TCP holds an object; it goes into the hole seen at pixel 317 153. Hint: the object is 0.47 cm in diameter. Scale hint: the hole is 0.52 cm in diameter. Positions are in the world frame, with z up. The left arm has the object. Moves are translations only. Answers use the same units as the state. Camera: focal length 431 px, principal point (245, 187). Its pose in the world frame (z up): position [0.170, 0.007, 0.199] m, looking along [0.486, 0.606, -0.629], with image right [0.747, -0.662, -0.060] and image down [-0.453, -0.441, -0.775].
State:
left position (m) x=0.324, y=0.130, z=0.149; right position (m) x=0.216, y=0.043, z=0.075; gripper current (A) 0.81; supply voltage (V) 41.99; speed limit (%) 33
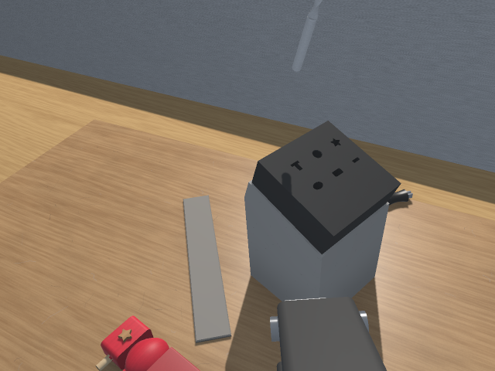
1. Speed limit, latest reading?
33%
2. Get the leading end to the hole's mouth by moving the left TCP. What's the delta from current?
x=-0.006, y=-0.022, z=-0.039
